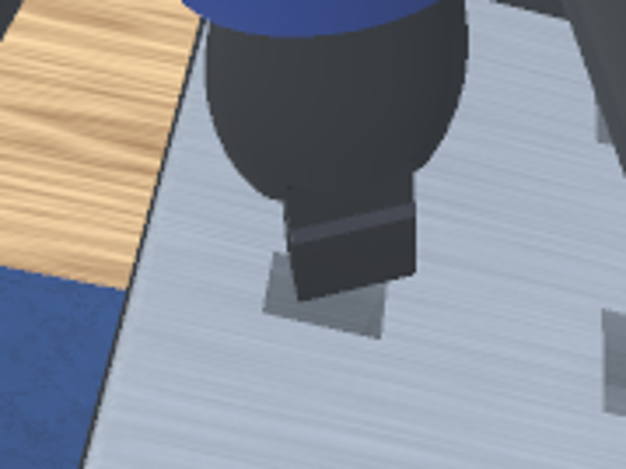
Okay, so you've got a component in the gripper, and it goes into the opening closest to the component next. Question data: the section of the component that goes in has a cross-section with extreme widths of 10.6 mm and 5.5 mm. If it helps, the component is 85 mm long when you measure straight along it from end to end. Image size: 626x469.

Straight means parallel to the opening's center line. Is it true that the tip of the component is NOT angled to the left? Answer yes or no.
yes

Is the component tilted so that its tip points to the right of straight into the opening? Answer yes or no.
yes

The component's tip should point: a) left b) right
a

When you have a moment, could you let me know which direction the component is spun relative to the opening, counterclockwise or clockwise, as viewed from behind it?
Counterclockwise

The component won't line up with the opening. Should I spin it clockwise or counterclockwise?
Spin it 19° clockwise.

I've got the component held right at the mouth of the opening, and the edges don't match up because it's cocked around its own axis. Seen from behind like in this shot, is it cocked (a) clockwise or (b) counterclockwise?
b

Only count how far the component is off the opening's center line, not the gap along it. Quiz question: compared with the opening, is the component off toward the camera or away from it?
Toward it

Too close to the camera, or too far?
Too close.

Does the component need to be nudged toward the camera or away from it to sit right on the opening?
Away from it
